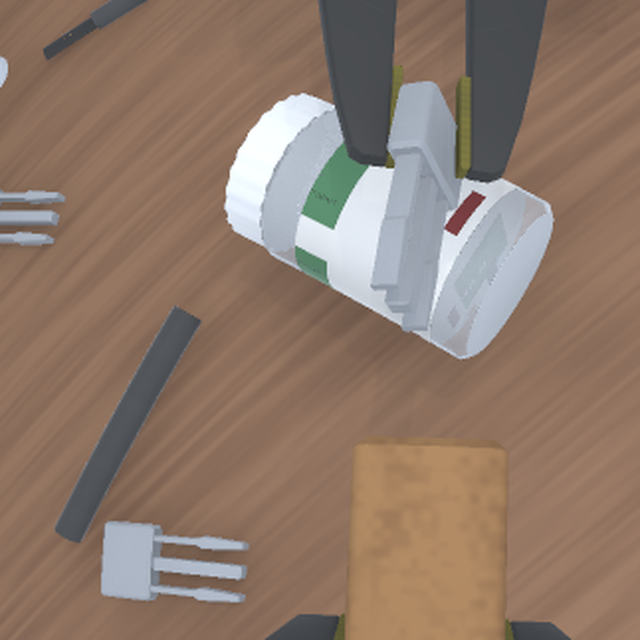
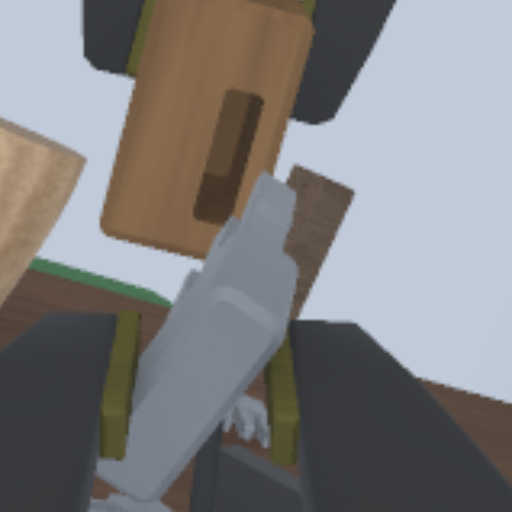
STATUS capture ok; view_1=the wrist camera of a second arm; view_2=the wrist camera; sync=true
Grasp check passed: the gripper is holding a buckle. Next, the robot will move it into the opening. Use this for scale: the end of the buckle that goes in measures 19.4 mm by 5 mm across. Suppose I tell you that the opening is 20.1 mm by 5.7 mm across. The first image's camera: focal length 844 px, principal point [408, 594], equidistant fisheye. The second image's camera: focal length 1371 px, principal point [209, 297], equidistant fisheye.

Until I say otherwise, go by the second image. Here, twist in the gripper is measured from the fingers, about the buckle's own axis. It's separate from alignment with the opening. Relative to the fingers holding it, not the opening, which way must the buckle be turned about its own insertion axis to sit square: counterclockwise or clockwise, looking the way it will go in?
Counterclockwise

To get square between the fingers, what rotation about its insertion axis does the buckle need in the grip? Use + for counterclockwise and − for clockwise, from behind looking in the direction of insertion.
32°

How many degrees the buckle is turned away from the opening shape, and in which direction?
19° clockwise

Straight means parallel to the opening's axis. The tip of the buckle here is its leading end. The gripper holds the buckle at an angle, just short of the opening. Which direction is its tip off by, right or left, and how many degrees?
Right, 7 degrees

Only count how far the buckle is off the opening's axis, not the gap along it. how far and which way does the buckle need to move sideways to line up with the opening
1.3 mm left

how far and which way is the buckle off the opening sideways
1.3 mm right

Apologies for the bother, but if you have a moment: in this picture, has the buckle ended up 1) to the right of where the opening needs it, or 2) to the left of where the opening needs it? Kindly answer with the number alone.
1

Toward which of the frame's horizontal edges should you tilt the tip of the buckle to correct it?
Toward the bottom edge

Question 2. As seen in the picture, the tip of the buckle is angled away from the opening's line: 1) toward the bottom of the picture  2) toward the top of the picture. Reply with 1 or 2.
2

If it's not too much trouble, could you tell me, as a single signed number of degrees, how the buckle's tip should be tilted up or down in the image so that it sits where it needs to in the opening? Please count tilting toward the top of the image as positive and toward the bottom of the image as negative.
-2°

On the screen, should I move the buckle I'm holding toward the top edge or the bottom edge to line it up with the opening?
top

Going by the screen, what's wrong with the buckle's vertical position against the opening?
It's low
